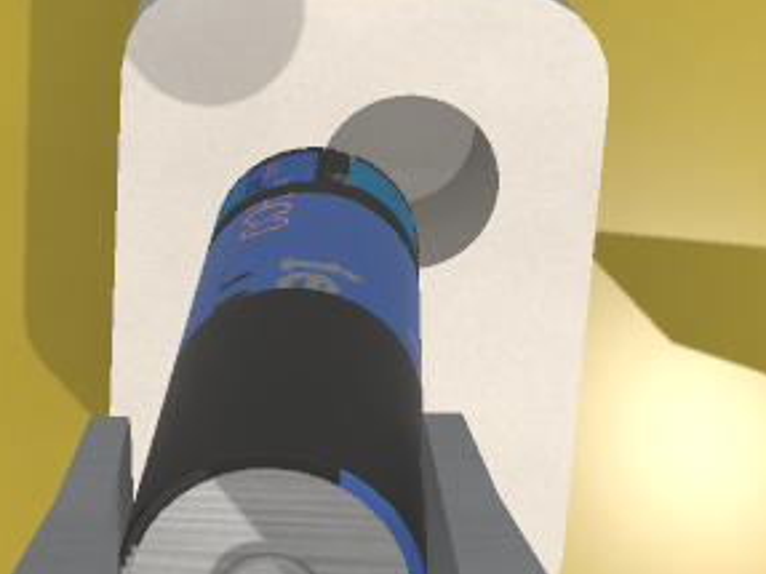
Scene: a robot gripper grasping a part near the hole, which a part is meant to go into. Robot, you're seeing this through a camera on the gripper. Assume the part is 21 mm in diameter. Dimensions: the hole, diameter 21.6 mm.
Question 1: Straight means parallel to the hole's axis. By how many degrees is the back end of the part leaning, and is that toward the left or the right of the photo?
4°, toward the left.
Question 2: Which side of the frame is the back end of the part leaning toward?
Left
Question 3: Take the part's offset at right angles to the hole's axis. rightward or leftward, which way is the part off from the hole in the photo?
leftward
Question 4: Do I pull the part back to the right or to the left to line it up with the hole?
right
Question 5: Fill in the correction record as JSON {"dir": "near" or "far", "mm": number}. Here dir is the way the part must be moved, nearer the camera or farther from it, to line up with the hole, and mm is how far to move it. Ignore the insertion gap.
{"dir": "far", "mm": 4.6}
